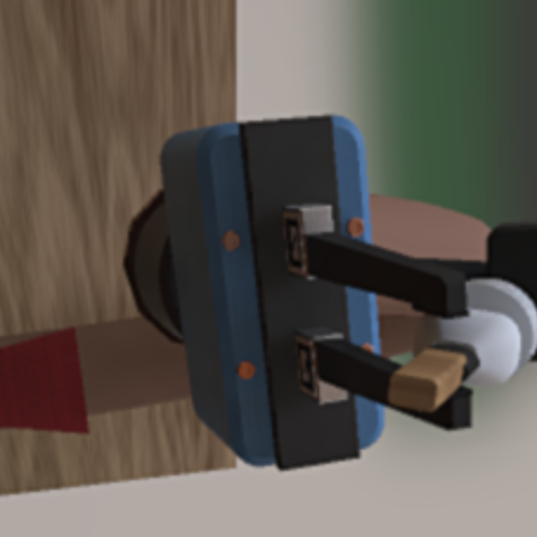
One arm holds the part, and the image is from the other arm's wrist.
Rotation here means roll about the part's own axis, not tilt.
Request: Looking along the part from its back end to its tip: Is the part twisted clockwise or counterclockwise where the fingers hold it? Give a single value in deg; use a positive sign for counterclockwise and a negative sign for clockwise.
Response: 10.4
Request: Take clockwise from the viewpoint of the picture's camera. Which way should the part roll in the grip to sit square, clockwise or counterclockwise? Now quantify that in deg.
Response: counterclockwise, 10.4°
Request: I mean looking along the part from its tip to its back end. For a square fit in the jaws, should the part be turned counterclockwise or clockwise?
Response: counterclockwise
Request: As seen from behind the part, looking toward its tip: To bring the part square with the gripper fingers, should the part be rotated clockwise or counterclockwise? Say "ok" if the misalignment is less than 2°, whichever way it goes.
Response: clockwise
